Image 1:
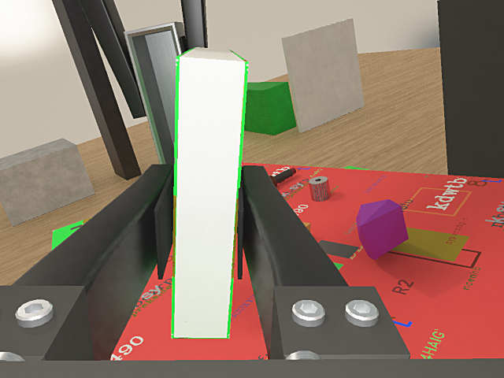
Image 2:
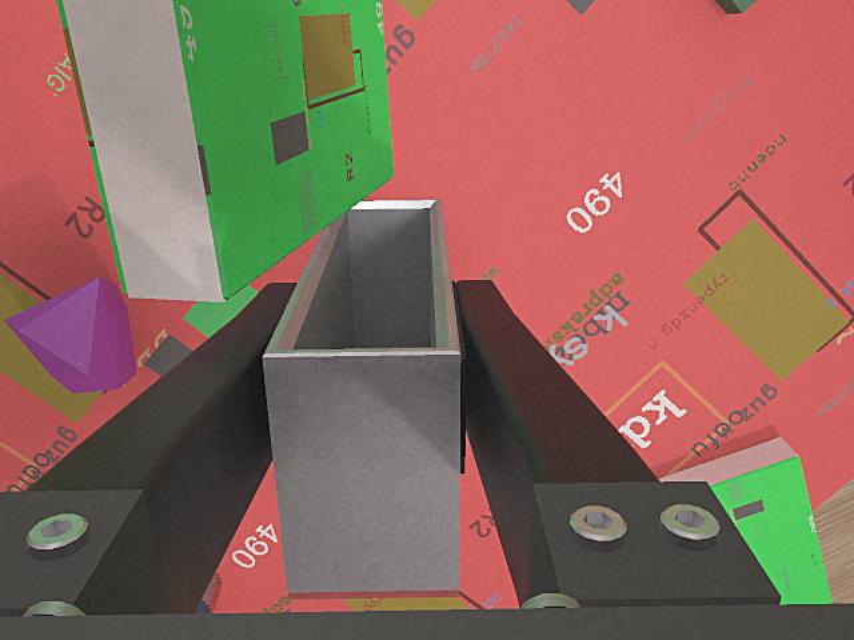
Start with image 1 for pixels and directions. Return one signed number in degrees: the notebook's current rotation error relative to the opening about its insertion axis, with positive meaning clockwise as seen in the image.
15
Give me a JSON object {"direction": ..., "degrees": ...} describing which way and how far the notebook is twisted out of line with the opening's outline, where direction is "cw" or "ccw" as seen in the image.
{"direction": "cw", "degrees": 15}
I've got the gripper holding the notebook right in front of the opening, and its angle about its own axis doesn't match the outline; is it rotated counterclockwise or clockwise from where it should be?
It's rotated 15° clockwise from where it should be.
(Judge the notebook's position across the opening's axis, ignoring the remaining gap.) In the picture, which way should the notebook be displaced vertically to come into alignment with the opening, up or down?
Up
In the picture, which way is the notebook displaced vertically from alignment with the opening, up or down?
Down
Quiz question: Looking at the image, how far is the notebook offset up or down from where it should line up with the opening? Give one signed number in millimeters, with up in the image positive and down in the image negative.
-7 mm
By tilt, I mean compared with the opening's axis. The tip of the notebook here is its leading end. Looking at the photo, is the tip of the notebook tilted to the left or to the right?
To the left.
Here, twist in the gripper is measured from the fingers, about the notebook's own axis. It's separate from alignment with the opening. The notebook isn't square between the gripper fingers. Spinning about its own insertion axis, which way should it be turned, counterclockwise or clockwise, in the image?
counterclockwise
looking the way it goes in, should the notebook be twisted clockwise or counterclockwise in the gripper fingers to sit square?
counterclockwise
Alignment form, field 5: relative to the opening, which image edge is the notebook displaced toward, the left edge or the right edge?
Right edge
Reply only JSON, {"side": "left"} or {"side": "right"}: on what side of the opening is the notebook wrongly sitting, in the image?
{"side": "right"}
